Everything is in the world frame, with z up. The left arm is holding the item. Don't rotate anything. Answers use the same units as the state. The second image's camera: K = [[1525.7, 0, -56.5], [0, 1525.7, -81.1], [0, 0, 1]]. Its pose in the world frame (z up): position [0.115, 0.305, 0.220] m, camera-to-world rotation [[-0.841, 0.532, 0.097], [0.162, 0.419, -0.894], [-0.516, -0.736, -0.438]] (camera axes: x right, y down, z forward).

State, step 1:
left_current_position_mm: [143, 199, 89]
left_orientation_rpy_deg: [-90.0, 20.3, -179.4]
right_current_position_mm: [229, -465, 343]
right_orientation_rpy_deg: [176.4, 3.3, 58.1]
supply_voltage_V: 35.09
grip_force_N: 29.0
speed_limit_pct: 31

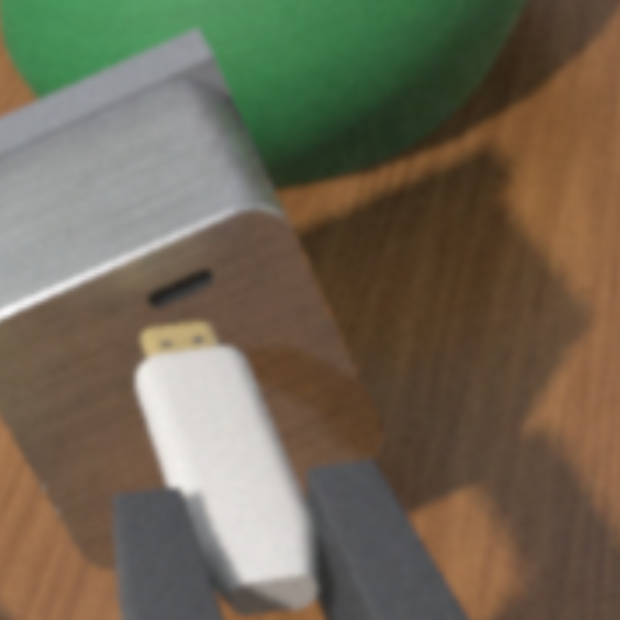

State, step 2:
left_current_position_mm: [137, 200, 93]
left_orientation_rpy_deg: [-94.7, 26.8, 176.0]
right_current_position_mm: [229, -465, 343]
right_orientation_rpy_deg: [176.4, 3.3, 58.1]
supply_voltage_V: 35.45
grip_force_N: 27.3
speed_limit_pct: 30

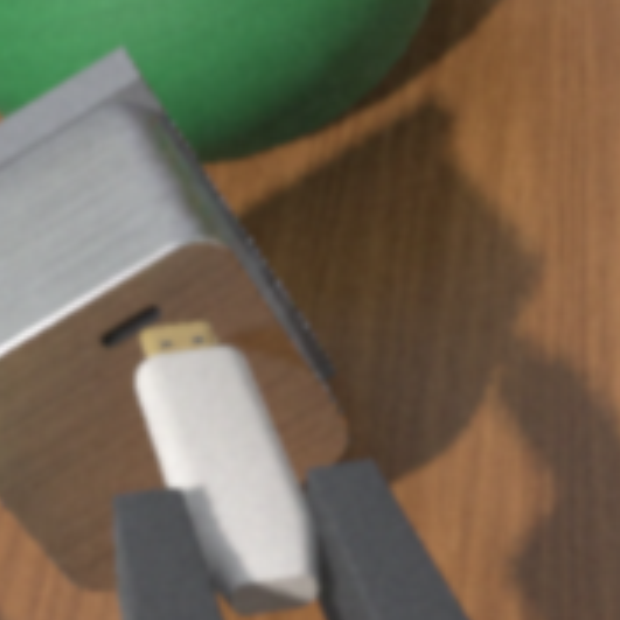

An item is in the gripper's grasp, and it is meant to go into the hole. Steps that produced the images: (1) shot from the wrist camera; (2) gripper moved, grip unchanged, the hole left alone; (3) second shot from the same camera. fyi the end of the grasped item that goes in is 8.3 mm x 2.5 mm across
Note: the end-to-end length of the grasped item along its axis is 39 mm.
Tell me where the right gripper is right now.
[229, -465, 343]
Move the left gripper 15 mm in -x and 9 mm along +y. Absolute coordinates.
[122, 209, 93]
